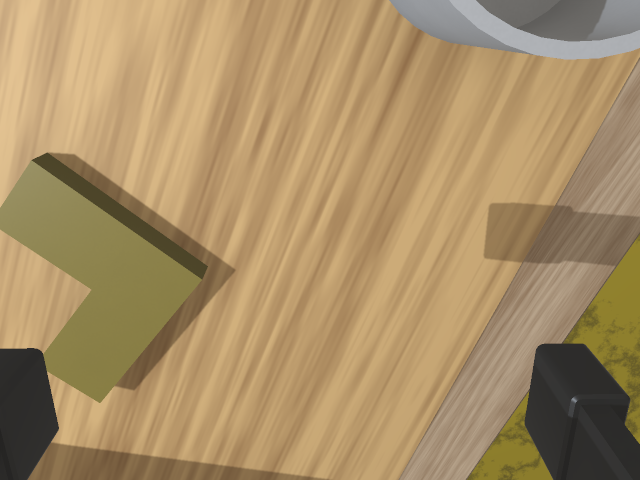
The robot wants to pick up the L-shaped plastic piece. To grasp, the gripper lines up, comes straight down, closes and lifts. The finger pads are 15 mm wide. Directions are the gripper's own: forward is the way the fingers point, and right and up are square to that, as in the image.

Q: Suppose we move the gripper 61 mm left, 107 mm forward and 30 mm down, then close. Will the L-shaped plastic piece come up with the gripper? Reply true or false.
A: true

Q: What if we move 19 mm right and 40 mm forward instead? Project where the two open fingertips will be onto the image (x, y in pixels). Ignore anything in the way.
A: (199, 290) and (546, 287)

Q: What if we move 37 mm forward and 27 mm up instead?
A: (103, 187) and (485, 185)

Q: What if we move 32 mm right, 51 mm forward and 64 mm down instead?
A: (268, 462) and (546, 459)

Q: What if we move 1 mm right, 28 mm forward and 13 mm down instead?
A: (121, 365) and (485, 362)
